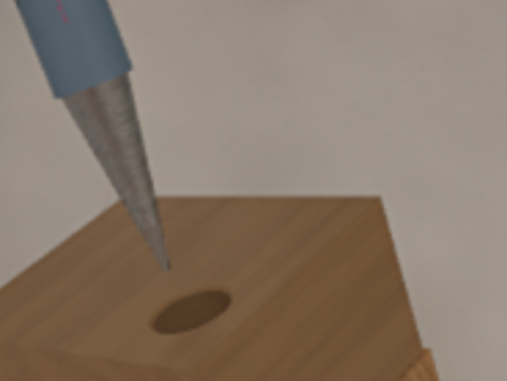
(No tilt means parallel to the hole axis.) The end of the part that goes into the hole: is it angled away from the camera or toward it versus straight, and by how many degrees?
Toward the camera, 11°
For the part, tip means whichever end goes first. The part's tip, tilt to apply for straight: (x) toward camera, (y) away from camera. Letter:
y
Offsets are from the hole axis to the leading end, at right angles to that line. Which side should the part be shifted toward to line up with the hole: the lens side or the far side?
the lens side
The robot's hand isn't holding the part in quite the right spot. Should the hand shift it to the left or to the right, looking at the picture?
It should shift it to the right.
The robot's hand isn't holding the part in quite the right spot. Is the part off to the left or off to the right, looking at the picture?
It's off to the left.
